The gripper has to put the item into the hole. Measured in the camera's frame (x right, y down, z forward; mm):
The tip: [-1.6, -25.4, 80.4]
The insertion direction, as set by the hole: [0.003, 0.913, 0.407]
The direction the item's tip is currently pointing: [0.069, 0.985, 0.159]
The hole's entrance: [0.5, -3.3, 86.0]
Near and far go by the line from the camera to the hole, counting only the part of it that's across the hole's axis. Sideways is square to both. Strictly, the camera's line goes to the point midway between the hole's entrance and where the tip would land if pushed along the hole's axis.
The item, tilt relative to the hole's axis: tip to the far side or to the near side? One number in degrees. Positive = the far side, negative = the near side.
-15
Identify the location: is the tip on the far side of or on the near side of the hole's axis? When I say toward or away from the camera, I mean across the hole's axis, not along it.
far side
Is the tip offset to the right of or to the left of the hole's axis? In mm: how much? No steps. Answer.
left, 2.0 mm
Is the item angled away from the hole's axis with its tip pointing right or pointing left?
right
